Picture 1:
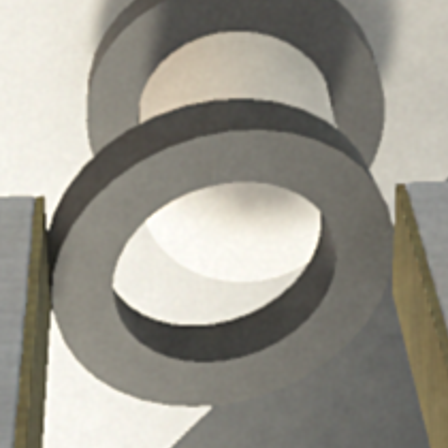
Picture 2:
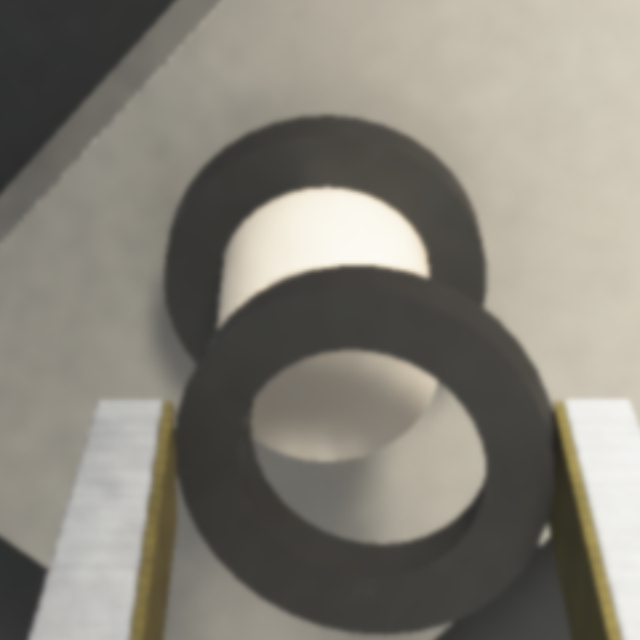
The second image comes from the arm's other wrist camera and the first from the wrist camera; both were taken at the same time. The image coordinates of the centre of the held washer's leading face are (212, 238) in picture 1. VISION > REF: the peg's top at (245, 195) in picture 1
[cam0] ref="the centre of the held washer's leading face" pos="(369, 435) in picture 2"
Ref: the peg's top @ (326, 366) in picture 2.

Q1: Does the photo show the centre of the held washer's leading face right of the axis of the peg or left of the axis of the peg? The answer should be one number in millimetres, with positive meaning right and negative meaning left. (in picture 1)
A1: -3.4

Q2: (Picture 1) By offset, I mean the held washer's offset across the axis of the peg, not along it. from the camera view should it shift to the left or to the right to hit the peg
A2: to the right

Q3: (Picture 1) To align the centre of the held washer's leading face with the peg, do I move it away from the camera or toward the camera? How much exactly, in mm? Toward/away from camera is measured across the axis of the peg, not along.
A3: away, 1.4 mm

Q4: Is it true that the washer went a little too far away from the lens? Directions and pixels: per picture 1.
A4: No

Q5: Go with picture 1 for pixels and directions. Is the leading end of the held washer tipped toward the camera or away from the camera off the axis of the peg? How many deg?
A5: toward, 6.7°

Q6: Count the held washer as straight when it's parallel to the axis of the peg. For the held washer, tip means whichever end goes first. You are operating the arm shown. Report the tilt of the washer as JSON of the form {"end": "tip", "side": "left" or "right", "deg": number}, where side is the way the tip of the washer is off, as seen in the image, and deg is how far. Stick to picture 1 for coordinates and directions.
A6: {"end": "tip", "side": "left", "deg": 9.8}

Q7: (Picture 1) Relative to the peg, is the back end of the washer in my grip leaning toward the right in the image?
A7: Yes
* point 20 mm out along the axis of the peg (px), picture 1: (261, 324)
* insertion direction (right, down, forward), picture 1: [0.00, -0.40, 0.92]
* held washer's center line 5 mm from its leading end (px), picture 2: (360, 465)
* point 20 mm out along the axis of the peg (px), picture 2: (329, 509)
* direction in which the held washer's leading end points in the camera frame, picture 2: [0.18, -0.26, 0.95]
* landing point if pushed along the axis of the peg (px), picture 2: (366, 377)
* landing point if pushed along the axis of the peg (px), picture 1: (208, 186)
